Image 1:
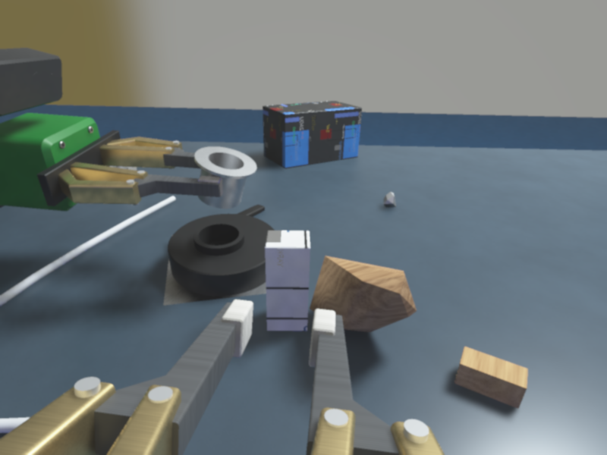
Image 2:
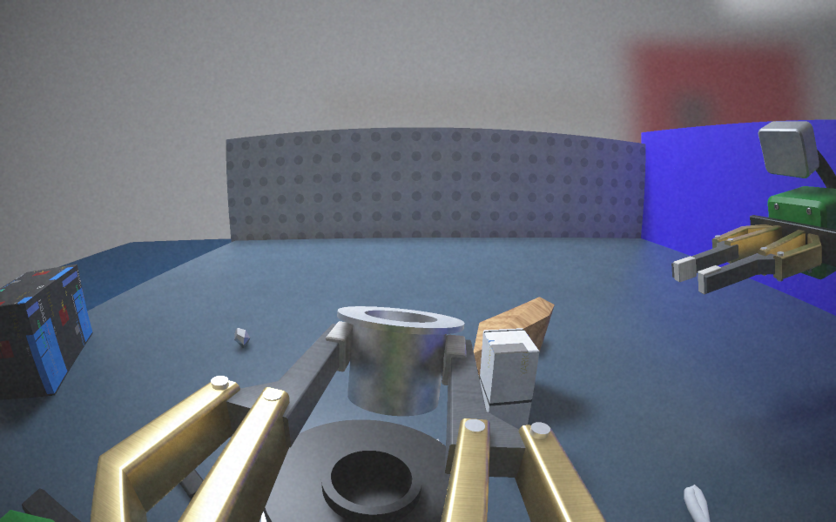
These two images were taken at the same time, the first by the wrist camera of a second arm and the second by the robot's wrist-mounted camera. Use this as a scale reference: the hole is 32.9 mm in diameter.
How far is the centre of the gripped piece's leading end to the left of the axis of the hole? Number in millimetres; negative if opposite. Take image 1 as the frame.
-2.6
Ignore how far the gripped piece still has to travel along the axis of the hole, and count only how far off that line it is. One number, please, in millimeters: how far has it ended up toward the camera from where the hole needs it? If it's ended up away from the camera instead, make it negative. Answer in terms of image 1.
+7.4 mm
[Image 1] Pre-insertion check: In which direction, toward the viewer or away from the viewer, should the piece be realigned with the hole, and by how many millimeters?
Away from the viewer, 7.4 mm
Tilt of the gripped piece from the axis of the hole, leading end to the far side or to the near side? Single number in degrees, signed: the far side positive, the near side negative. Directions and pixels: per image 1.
5
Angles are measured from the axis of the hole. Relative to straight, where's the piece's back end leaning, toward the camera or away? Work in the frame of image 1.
It's leaning toward the camera.
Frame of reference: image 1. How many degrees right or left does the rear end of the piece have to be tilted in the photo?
13° left.
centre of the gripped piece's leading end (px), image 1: (219, 196)
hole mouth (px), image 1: (219, 234)
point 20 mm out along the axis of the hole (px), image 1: (217, 213)
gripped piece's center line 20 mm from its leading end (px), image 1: (223, 173)
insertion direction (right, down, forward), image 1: [-0.04, 0.85, 0.53]
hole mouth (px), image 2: (371, 476)
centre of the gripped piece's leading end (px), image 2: (392, 398)
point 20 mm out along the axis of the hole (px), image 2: (372, 441)
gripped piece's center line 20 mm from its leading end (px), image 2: (398, 345)
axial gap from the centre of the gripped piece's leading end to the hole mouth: 38.3 mm
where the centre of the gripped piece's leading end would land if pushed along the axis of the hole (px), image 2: (388, 470)
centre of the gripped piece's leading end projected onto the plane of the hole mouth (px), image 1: (222, 238)
